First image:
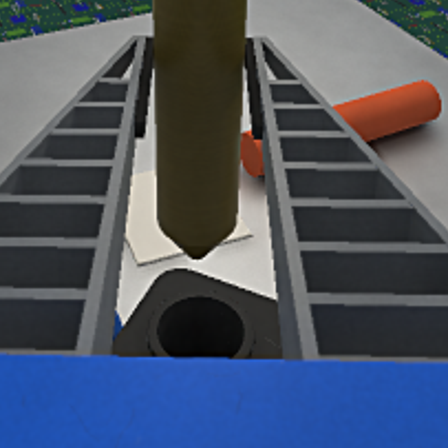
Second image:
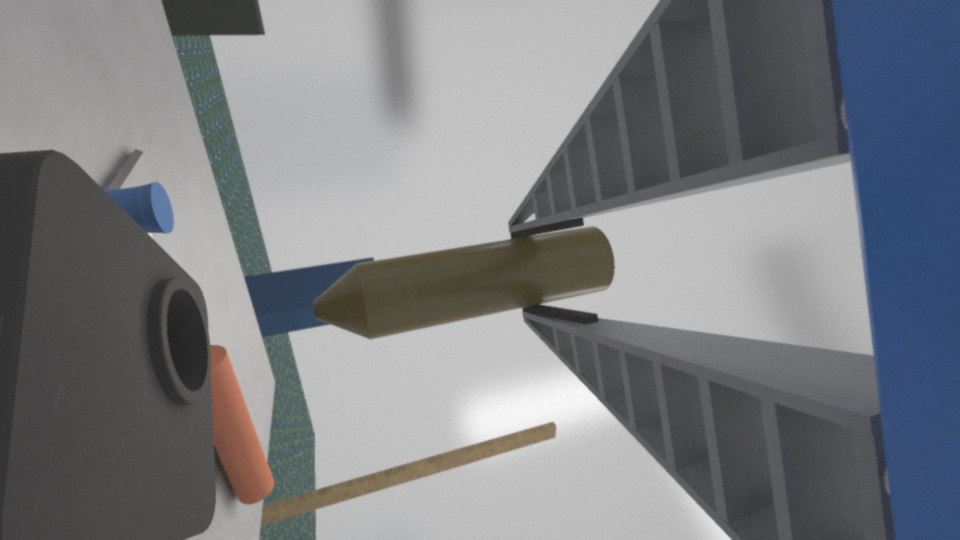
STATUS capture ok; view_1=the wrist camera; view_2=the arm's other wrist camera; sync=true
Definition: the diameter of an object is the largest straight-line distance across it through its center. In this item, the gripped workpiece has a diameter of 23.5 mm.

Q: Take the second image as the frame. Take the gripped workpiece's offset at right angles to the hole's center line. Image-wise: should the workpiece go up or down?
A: Down

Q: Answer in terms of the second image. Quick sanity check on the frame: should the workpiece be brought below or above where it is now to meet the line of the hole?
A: Below

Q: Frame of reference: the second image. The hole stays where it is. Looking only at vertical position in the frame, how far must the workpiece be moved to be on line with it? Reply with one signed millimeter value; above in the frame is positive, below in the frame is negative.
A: -2 mm
